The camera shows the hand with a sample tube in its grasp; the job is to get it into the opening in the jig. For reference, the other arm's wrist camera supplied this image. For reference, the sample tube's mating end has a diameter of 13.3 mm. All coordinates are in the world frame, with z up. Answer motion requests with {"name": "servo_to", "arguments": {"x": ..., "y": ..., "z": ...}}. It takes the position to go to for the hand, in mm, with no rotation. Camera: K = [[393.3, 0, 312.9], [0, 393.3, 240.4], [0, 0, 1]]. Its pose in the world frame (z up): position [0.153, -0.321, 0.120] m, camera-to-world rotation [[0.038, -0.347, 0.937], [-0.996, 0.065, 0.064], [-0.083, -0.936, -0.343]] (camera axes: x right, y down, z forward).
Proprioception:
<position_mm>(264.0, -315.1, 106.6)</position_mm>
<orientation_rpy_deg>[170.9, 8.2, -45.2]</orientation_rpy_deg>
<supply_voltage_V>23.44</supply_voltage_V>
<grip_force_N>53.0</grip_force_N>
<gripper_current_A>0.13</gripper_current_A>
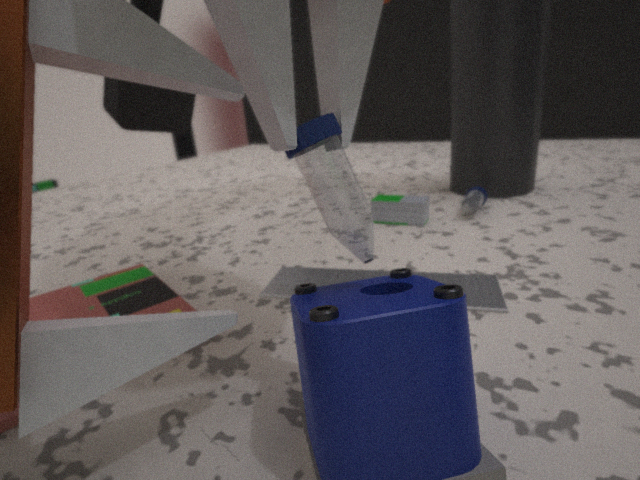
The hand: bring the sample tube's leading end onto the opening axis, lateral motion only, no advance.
{"name": "servo_to", "arguments": {"x": 260.5, "y": -318.7, "z": 107.8}}

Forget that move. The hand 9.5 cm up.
{"name": "servo_to", "arguments": {"x": 264.0, "y": -315.1, "z": 201.6}}
